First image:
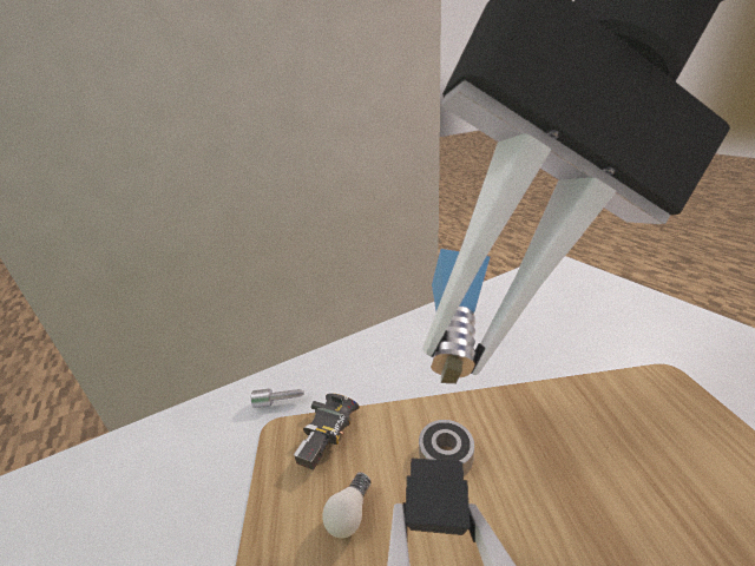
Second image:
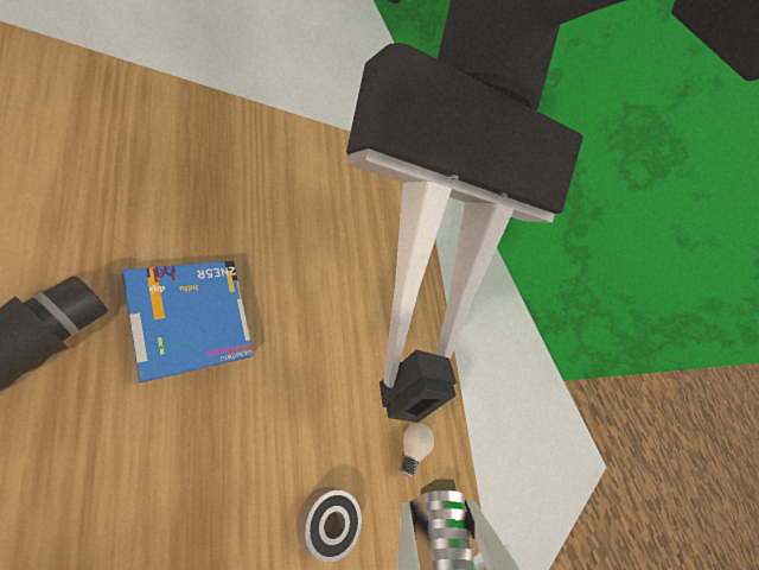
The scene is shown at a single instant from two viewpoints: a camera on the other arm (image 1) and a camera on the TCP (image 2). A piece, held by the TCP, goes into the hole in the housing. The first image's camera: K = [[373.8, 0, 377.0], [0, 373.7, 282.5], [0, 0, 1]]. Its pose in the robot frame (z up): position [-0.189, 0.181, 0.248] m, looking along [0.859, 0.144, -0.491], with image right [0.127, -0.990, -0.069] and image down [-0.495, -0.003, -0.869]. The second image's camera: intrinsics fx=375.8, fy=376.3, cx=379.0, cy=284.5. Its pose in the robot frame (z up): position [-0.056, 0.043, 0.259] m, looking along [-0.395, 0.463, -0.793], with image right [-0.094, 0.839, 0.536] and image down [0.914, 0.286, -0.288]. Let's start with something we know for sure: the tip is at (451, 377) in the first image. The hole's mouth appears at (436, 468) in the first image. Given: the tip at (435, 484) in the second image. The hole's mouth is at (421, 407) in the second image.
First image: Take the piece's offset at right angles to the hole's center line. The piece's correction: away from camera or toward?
Away from the camera.
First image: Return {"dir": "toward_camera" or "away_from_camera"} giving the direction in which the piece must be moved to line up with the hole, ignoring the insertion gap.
{"dir": "away_from_camera"}
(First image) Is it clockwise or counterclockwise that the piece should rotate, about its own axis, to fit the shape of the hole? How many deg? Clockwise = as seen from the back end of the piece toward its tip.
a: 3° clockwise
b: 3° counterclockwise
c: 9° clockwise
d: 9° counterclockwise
c
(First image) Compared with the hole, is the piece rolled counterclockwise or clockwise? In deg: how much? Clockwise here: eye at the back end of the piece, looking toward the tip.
counterclockwise, 9°
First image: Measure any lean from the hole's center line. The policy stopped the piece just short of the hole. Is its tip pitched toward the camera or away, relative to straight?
Its tip is pitched toward the camera.
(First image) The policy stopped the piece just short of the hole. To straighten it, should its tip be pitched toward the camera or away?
Its tip should be pitched away from the camera.
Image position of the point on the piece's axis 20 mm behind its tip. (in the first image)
(453, 343)
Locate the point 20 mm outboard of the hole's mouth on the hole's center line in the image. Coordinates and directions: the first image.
(436, 424)
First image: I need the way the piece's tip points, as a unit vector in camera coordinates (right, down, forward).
[-0.19, 0.77, -0.61]
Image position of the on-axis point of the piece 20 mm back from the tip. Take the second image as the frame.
(441, 536)
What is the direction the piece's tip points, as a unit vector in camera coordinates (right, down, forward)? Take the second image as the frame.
[-0.02, -0.72, 0.70]
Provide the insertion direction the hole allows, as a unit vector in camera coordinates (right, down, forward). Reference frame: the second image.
[-0.13, -0.73, 0.68]
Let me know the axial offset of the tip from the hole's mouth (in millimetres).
42.0 mm
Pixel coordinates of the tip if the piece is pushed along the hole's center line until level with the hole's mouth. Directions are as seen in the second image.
(417, 400)
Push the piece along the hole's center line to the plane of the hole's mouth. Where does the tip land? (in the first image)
(453, 466)
